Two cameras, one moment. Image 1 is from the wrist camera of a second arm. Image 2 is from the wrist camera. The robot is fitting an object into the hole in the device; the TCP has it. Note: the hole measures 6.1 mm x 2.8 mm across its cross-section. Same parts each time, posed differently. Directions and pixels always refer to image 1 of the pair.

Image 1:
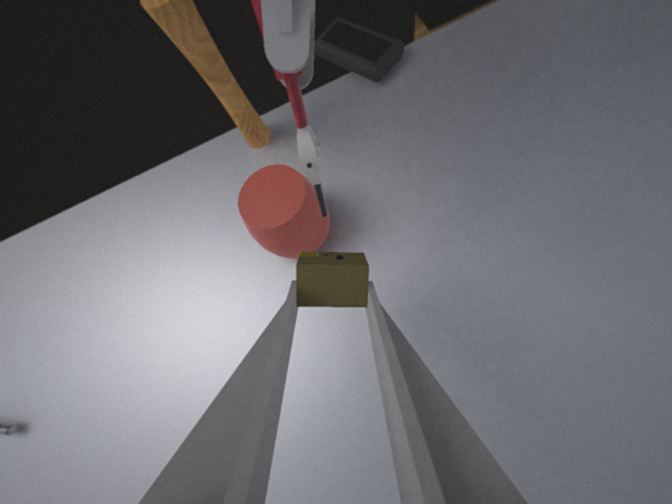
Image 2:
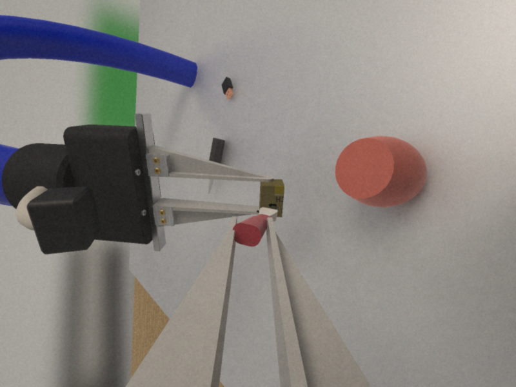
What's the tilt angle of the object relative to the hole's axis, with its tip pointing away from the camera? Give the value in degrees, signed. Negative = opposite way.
17

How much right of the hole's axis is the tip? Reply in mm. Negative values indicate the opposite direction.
-5.7

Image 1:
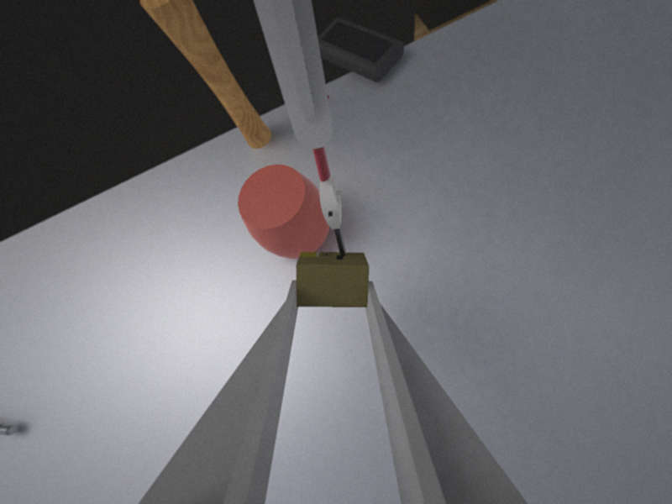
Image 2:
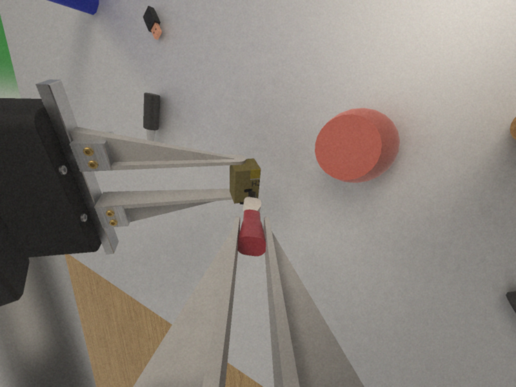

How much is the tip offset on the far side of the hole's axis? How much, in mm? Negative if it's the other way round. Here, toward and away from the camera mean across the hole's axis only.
2.6

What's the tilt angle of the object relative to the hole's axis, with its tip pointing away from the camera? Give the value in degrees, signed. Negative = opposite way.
18

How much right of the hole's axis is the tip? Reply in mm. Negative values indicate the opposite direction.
1.2

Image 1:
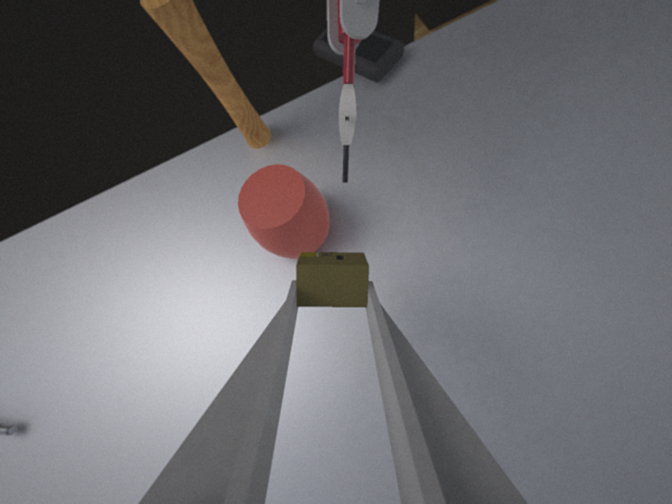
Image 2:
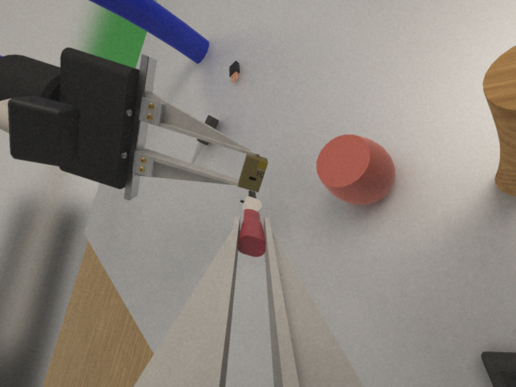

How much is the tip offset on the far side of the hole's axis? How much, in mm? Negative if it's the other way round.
0.1

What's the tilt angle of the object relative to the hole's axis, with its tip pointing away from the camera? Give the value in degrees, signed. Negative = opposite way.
0

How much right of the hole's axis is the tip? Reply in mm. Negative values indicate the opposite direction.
1.3

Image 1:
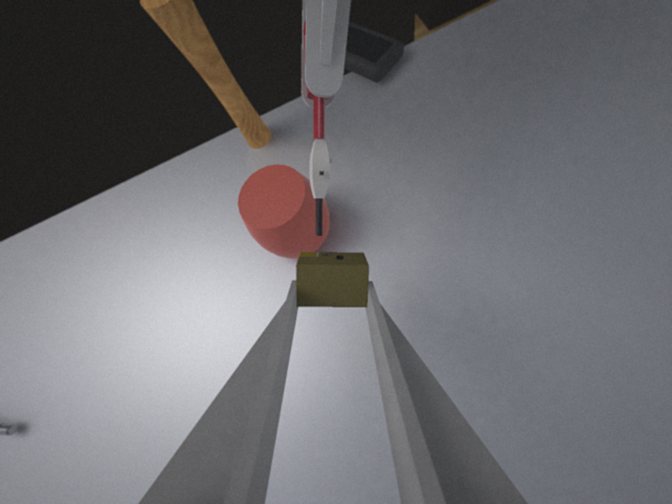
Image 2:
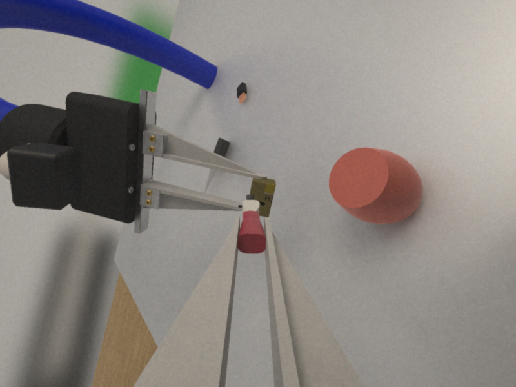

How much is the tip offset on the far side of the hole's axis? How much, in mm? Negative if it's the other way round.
-8.6

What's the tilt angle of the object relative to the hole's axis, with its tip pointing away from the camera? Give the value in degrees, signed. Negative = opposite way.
-5

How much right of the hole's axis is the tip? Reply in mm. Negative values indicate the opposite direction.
-7.6
